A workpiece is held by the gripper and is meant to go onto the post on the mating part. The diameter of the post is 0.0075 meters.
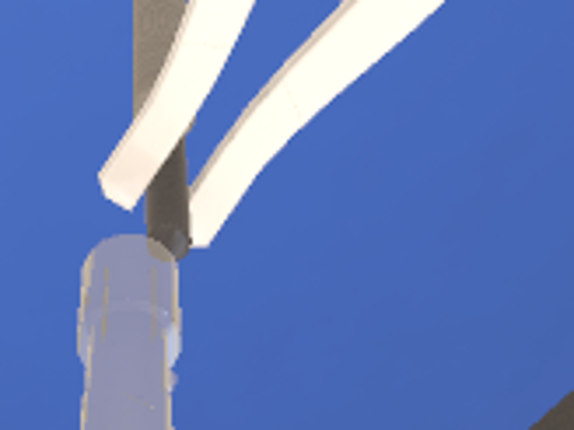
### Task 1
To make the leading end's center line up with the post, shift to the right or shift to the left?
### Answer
Right

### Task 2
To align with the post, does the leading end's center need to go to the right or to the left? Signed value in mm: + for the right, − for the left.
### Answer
6.4

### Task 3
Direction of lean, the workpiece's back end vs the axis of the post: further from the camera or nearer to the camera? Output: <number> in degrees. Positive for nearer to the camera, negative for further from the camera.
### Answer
2

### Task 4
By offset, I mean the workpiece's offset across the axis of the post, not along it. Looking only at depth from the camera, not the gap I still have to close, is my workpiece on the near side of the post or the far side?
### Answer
It's on the far side.
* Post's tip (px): (169, 245)
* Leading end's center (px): (130, 275)
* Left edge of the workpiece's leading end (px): (82, 275)
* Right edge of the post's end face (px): (187, 244)
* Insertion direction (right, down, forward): [0.03, -0.52, 0.85]
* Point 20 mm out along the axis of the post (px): (171, 310)
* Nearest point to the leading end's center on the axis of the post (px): (169, 265)
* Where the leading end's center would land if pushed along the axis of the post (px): (130, 254)
